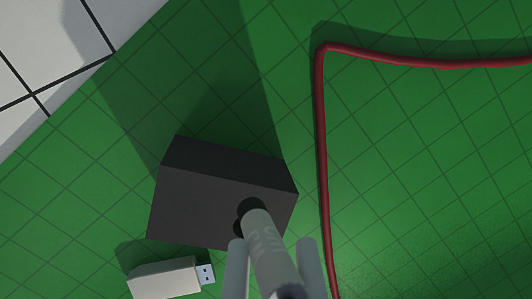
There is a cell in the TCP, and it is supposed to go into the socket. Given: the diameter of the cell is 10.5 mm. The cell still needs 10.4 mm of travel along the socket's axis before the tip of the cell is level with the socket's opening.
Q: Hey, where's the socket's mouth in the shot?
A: [247, 227]
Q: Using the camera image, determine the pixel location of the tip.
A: [250, 209]
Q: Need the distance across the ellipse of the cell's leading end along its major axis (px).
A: 28 px
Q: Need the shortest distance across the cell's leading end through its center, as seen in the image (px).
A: 24 px
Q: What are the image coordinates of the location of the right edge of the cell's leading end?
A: [264, 207]
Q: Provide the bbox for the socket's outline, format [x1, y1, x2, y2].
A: [232, 214, 261, 238]
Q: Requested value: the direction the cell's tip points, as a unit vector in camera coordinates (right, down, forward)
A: [-0.23, -0.27, 0.94]
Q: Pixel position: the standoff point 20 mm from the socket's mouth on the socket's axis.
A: [250, 262]
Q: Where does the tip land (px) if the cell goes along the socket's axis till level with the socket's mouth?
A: [249, 194]
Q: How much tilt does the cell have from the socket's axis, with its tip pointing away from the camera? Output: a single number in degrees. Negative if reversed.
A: 4.9
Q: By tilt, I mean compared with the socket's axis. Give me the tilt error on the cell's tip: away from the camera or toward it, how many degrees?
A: Away from the camera, 4.9°
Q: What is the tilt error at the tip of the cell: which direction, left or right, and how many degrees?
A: Left, 7.0°
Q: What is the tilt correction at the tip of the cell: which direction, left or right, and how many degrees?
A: Right, 7.0°
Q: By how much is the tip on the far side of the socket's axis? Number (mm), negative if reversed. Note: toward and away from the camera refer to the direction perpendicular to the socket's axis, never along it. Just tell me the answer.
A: -15
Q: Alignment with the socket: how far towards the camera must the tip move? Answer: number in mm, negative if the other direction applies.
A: -15
